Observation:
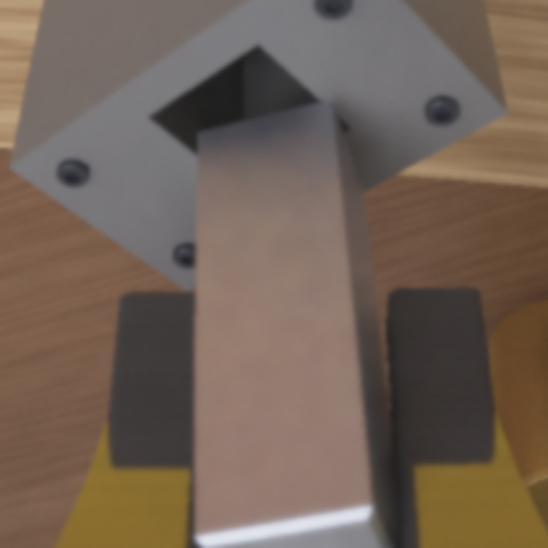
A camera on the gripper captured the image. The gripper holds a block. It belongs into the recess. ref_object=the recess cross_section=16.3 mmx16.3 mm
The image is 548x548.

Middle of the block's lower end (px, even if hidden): (283, 159)
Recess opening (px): (249, 122)
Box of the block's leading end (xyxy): [205, 101, 357, 213]
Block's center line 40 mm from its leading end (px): (300, 455)
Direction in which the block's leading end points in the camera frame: [-0.04, -0.76, 0.64]
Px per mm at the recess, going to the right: 8.9
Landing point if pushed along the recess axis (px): (283, 156)
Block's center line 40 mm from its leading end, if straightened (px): (289, 461)
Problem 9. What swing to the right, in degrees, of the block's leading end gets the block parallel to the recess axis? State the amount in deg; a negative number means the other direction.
1
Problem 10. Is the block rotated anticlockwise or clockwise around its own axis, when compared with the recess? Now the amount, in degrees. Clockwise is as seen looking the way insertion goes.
Clockwise, 23°
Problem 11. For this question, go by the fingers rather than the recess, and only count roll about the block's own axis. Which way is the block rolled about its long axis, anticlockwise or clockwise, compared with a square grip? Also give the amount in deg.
Anticlockwise, 15°
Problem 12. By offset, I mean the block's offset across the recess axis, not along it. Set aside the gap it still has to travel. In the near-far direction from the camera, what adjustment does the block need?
Move it nearer the camera.
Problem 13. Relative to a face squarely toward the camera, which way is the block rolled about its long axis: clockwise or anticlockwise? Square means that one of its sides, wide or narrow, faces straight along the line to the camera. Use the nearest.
Anticlockwise
